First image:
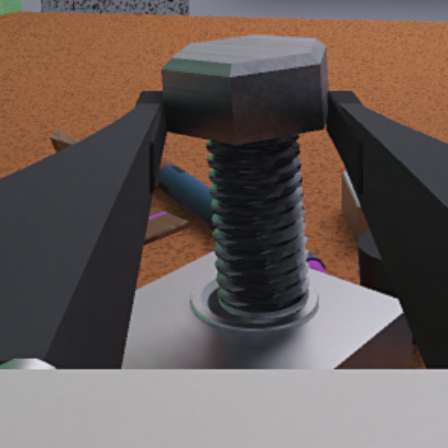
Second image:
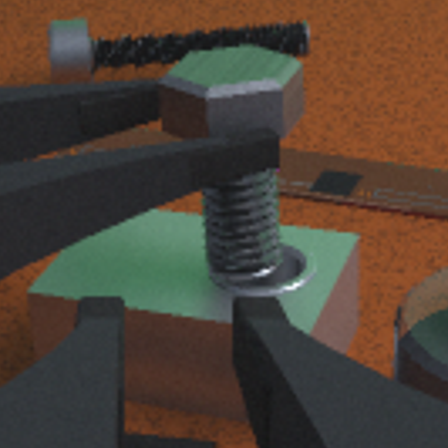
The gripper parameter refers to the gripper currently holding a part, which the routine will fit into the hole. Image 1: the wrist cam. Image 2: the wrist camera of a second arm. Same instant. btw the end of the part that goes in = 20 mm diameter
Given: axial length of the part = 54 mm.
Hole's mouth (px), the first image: (254, 295)
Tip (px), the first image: (264, 297)
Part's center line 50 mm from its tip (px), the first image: (247, 67)
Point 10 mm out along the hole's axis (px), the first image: (253, 251)
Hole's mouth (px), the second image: (262, 263)
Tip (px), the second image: (244, 263)
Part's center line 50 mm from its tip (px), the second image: (231, 81)
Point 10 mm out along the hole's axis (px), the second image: (261, 230)
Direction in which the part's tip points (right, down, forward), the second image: [0.10, 0.92, 0.38]
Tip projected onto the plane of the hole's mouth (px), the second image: (244, 272)
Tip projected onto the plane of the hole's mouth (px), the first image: (264, 308)

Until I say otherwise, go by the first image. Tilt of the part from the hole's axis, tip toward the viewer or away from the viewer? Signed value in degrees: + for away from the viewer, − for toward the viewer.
0

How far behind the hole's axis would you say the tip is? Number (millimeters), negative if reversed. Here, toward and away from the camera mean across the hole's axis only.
-5.8

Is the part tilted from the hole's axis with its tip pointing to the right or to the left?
Right

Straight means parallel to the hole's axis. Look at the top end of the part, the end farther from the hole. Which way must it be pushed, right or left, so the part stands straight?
Right

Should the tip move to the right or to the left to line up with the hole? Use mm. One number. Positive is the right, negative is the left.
-2.1

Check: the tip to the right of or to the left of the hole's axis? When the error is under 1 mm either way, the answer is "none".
Right
